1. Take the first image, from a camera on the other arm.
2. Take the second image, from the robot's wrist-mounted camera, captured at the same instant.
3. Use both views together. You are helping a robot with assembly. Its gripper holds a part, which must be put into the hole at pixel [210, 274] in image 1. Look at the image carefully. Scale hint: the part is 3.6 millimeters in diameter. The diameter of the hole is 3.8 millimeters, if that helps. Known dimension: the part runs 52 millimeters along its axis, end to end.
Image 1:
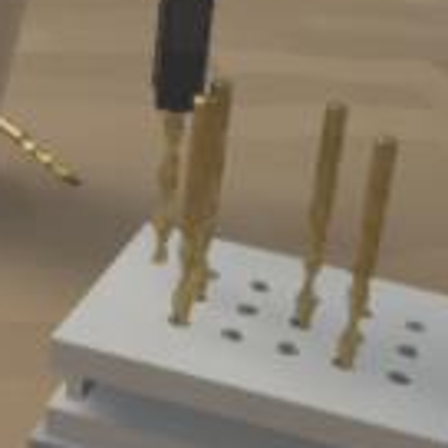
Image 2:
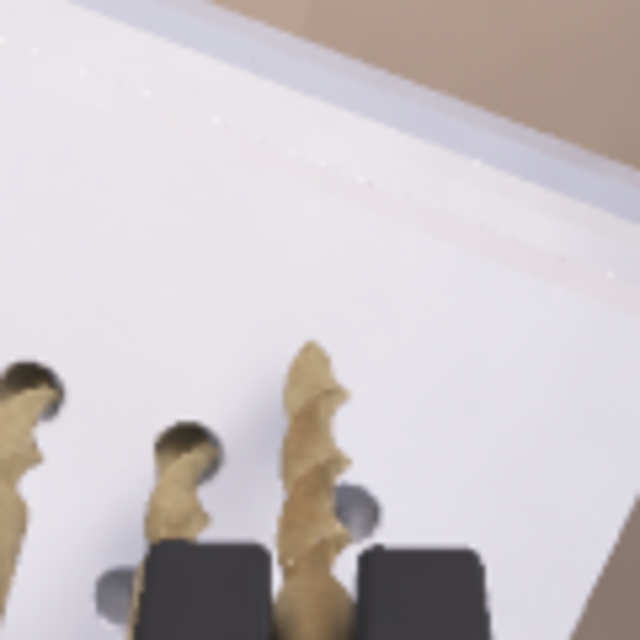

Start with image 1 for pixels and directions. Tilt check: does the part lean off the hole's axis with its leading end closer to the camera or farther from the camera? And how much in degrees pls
0°
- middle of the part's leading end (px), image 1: [159, 261]
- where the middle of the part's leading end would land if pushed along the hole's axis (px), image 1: [157, 274]
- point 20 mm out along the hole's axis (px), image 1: [224, 171]
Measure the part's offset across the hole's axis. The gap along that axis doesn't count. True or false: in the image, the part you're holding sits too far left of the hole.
True
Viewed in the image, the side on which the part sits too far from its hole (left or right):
Left
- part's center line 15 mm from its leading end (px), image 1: [167, 183]
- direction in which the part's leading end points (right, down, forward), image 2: [0.06, -0.29, 0.95]
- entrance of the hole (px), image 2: [345, 516]
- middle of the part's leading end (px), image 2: [317, 370]
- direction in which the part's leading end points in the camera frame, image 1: [-0.06, 0.85, 0.53]
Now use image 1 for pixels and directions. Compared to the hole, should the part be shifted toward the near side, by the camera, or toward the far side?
Toward the far side, 2.9 mm.
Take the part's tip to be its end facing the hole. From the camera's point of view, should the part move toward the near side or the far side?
Toward the far side.
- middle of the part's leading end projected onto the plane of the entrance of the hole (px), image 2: [318, 353]
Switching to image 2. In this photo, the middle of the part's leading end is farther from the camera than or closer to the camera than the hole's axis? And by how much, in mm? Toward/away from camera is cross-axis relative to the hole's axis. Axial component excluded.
9.8 mm closer
